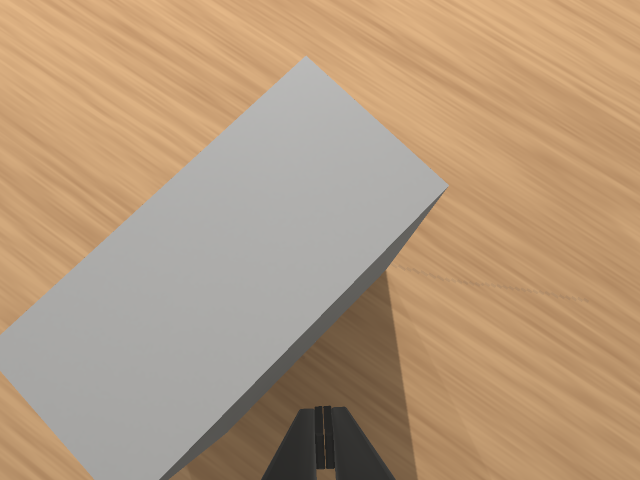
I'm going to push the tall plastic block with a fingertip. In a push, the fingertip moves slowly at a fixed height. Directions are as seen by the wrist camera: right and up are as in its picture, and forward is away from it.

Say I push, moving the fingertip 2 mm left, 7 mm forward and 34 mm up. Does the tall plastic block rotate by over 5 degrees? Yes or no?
Yes

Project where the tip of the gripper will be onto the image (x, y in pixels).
[317, 290]

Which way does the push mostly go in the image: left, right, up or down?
up
